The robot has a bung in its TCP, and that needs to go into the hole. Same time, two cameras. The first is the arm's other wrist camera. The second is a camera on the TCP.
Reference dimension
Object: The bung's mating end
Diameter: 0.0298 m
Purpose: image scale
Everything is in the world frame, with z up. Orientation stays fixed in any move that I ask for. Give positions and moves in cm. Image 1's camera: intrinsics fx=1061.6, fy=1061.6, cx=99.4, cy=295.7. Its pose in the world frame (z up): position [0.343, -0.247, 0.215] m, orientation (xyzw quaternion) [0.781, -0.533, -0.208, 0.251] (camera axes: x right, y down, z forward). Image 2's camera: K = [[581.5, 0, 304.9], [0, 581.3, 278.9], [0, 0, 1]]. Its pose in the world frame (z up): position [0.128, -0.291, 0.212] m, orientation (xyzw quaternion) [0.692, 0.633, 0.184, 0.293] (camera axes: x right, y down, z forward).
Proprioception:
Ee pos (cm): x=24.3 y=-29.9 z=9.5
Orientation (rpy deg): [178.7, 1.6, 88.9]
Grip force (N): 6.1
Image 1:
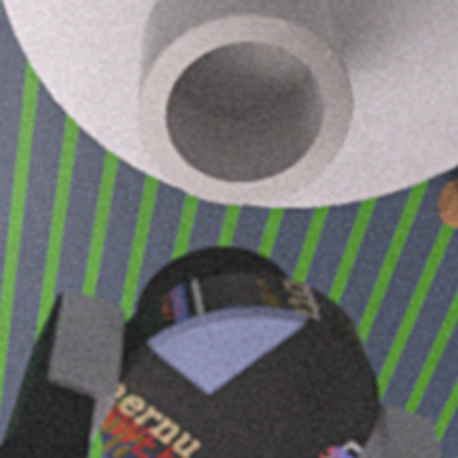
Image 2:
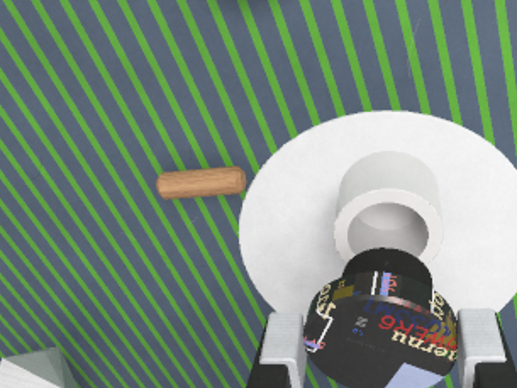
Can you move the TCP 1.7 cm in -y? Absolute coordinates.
x=24.3 y=-31.6 z=9.5
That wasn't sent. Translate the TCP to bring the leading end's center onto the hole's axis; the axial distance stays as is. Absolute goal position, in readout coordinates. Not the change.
x=25.8 y=-30.0 z=9.5
